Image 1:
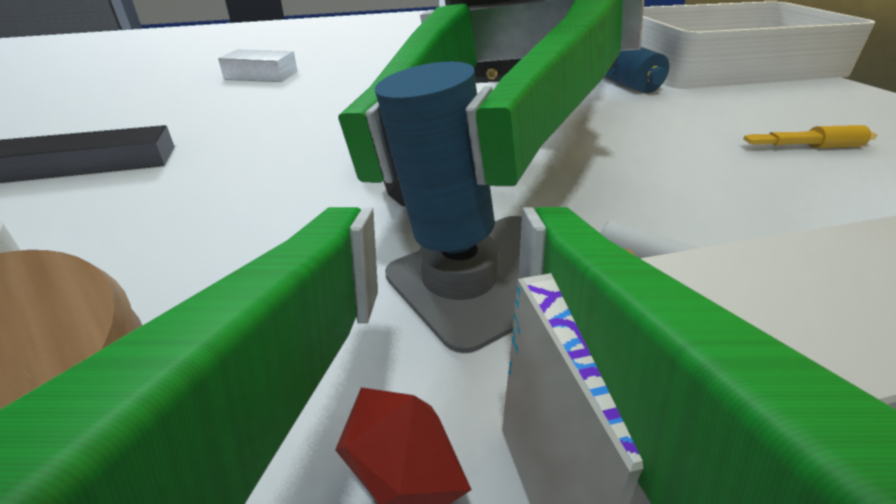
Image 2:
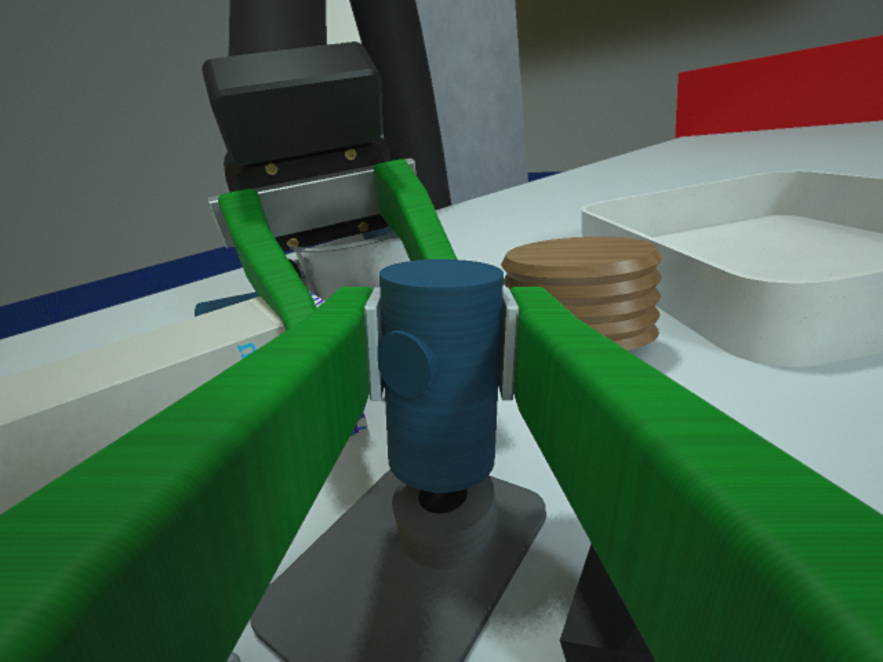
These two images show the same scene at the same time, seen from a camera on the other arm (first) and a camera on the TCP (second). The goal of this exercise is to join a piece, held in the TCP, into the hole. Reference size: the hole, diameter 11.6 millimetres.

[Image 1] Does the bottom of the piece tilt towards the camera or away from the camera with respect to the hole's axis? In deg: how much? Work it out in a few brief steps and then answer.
Bottom at (457, 243)
30 mm back along its center line: (438, 151)
If it were straight, that would be at (457, 149)
The difference has a component of 0.7 px towards the camera
At about 1.59 px/mm, that's 0.7 / 1.59 = 0.4 mm
Its top leans asin(0.4 / 30) = 1° that way, so its bottom points away from the camera
=> away, 1 degree

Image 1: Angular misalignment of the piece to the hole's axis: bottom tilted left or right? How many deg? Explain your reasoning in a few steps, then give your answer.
Bottom at (457, 243)
30 mm back along its center line: (438, 151)
If it were straight, that would be at (457, 149)
The difference has a component of 19.0 px left
At about 3.81 px/mm, that's 19.0 / 3.81 = 5.0 mm
Its top leans asin(5.0 / 30) = 10° that way, so its bottom points right
=> right, 10 degrees

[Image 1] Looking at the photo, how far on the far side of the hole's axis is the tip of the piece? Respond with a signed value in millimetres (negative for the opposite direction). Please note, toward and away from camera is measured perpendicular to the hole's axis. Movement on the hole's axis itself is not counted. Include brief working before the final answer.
Image 1: bottom at (457, 243), hole at (459, 249)
Image 2: bottom at (441, 479), hole at (442, 494)
Let g be the gap along the axis, d the offset away from image 1's camera, and s the offset to the right in image 1
s ≈ -0.6 mm
In image 1 it looks 1.7 mm out along the axis: 0.81 g + 0.58 d = 1.7
In image 2 it looks 3.2 mm out along the axis: 0.73 g - 0.67 d - 0.14 s = 3.2
Solving: g = 3.0 mm, d = -1.3 mm
=> -1.3

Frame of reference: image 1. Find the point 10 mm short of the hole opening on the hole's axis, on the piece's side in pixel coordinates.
(459, 221)

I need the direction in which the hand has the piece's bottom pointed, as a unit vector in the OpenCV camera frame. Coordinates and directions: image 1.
[0.17, 0.79, 0.59]

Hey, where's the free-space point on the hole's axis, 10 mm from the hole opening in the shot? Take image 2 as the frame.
(436, 460)

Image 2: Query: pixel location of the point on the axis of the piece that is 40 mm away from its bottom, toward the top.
(441, 316)

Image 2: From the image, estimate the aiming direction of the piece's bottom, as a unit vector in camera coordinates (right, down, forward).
[0.00, 0.94, 0.35]

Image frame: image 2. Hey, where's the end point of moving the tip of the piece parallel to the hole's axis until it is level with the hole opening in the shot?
(443, 489)

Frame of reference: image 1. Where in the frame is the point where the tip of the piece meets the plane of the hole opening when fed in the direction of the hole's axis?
(457, 251)
